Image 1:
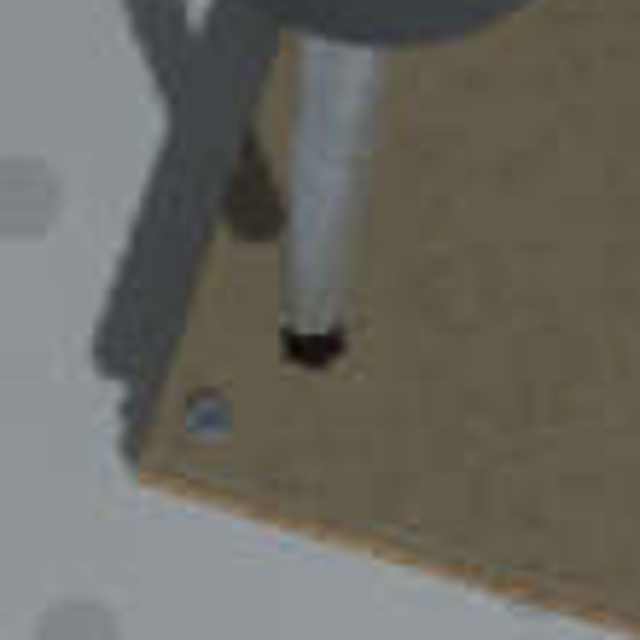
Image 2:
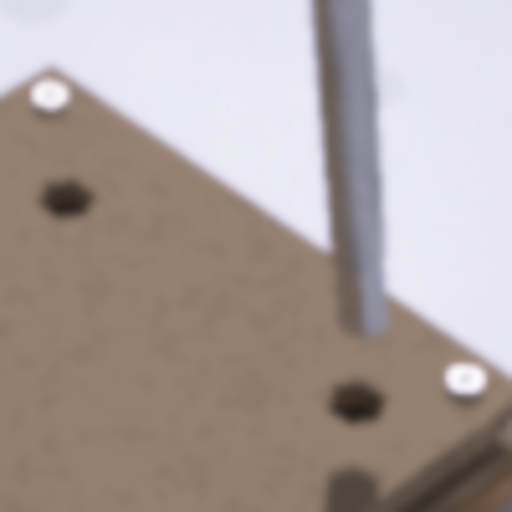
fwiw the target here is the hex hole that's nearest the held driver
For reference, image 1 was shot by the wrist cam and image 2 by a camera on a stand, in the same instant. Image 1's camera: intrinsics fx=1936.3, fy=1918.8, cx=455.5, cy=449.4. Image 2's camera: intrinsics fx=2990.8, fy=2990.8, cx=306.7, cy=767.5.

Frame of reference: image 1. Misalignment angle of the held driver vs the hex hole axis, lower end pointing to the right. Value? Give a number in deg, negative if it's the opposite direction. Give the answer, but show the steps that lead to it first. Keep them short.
Lower end at (310, 309)
30 mm back along its center line: (332, 163)
If it were straight, that would be at (305, 219)
The difference has a component of 26.3 px to the right
At about 14.14 px/mm, that's 26.3 / 14.14 = 1.9 mm
Its rear end leans asin(1.9 / 30) = 4° that way, so its lower end points to the left
=> -4
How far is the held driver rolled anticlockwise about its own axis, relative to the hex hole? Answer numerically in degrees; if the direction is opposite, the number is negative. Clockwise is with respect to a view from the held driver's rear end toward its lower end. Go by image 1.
+18
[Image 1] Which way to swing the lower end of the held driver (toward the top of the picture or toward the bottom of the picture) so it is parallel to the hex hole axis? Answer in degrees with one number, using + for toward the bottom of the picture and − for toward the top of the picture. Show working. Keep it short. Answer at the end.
Lower end at (310, 309)
30 mm back along its center line: (332, 163)
If it were straight, that would be at (305, 219)
The difference has a component of 57.4 px toward the top of the picture
At about 13.57 px/mm, that's 57.4 / 13.57 = 4.2 mm
Its rear end leans asin(4.2 / 30) = 8° that way, so its lower end points toward the bottom of the picture
=> -8
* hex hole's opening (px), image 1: (311, 335)
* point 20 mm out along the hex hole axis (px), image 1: (308, 286)
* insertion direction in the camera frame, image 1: [-0.06, 0.14, 0.99]
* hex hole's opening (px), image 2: (356, 402)
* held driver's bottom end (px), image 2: (363, 321)
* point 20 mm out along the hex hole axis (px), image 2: (370, 258)
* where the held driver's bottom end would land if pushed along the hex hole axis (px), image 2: (355, 402)
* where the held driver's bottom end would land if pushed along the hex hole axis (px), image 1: (312, 335)
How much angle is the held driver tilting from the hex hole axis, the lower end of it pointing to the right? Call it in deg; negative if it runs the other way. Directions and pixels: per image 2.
+6
